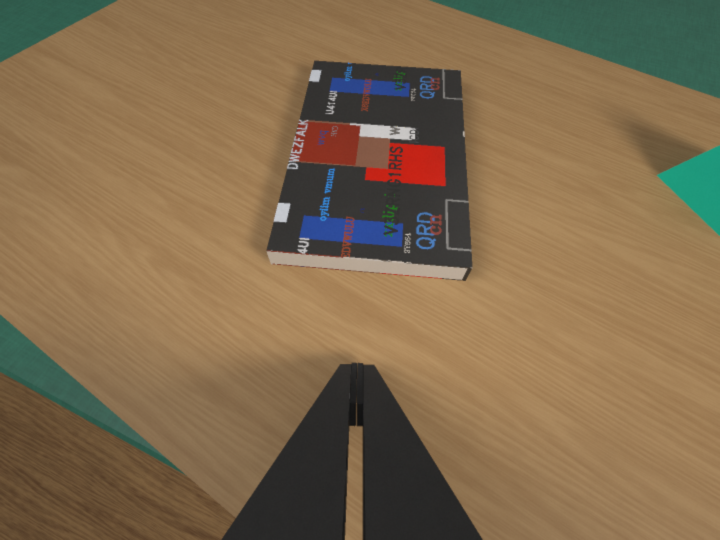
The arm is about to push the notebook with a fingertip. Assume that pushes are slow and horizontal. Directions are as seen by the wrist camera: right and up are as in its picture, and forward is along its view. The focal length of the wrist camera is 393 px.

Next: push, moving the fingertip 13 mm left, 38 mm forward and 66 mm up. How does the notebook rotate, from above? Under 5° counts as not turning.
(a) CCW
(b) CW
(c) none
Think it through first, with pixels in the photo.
The push goes from (357, 373) to (331, 222).
In the photo, it goes mostly up.
The center of mass is at (378, 154).
The push's line passes left of the center of mass.
Pushing up, left of the center of mass, turns it clockwise.
Answer: b

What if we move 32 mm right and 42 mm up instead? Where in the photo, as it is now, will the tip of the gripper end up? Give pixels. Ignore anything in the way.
(435, 270)

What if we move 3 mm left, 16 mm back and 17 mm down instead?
(349, 429)

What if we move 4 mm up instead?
(357, 362)

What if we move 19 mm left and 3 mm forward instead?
(311, 371)

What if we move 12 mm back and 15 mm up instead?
(357, 342)
